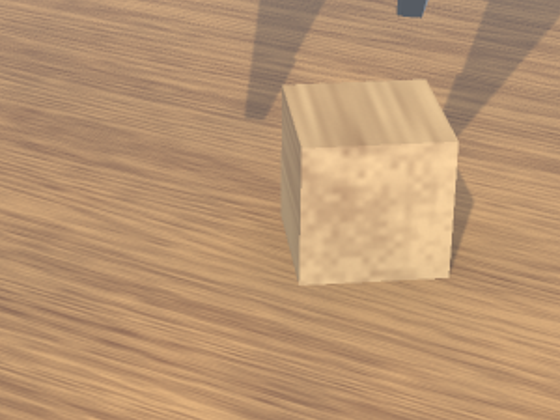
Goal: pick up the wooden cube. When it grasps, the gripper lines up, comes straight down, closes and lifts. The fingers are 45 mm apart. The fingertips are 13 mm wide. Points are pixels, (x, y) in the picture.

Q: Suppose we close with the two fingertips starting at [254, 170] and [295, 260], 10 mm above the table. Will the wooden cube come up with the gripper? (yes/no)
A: yes
